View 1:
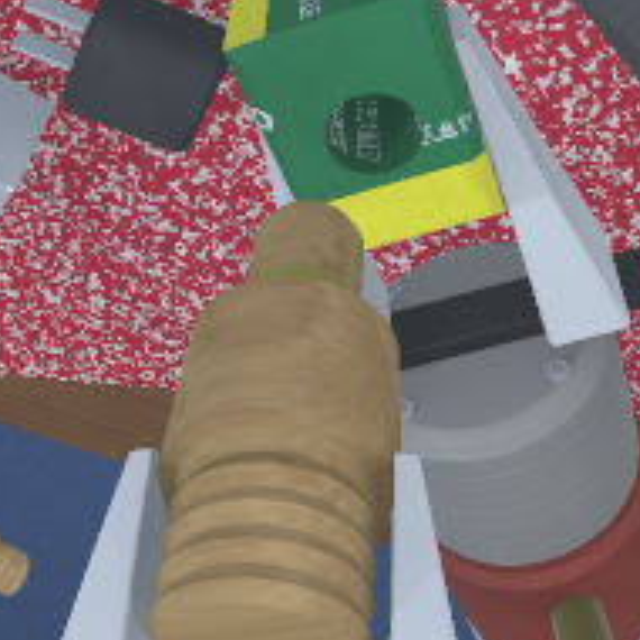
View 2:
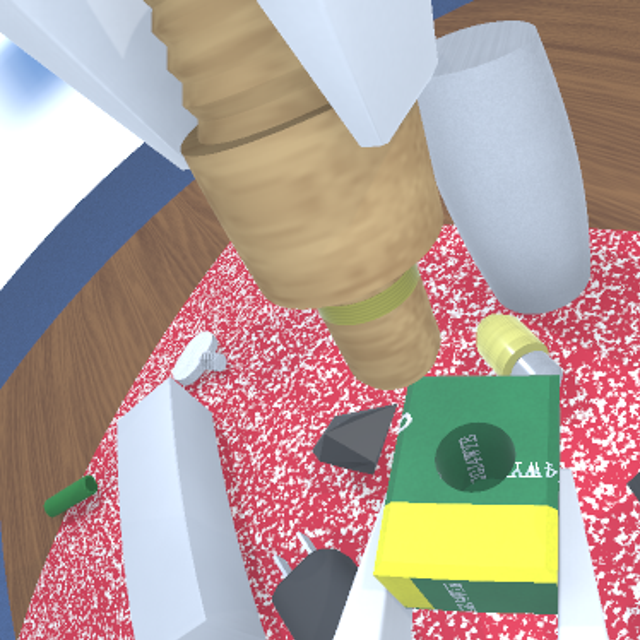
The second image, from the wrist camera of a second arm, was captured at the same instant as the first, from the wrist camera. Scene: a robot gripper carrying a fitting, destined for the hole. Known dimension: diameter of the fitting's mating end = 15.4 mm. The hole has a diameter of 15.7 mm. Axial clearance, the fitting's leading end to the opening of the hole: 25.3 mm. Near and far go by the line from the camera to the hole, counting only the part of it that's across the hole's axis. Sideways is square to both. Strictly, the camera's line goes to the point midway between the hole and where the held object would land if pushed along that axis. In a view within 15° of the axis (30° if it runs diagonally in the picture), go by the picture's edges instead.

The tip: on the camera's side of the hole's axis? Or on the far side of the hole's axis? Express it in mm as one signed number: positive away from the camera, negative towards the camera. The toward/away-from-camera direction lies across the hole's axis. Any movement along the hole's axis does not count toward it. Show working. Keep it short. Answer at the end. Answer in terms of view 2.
View 2: tip at (398, 358), hole at (474, 456)
View 1: tip at (310, 236), hole at (373, 134)
Let g be the gap along the axis, d the offset away from view 2's camera, and s the offset to the right in view 2
s ≈ -7.5 mm
In view 2 it looks 18.2 mm out along the axis: 0.53 g + 0.84 d + 0.06 s = 18.2
In view 1 it looks 13.8 mm out along the axis: 0.55 g - 0.66 d - 0.51 s = 13.8
Solving: g = 25.5 mm, d = 6.1 mm
Final answer: 6.1
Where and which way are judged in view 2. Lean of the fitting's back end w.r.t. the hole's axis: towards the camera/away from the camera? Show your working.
If it were straight, the fitting would be seen about 44° from end-on
It's seen about 47° from end-on
Its back end leans 47 - 44 = 3° away from the camera, so its tip points towards the camera
Final answer: Away
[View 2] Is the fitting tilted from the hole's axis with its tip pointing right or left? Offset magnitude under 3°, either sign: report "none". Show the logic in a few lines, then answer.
Tip at (398, 358)
50 mm back along its center line: (277, 55)
If it were straight, that would be at (304, 50)
The difference has a component of 29.3 px left
At about 9.3 px/mm, that's 29.3 / 9.3 = 3.2 mm
Its back end leans asin(3.2 / 50) = 4° that way, so its tip points right
Final answer: Right
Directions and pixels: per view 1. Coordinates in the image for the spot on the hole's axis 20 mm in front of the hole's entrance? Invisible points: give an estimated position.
(378, 211)
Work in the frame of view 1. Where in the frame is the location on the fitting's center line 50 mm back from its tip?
(272, 529)
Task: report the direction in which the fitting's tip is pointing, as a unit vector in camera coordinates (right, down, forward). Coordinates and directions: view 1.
[0.02, -0.72, 0.69]
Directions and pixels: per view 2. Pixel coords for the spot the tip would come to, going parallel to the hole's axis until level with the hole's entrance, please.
(429, 443)
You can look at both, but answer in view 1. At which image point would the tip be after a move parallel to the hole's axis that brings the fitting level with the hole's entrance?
(312, 137)
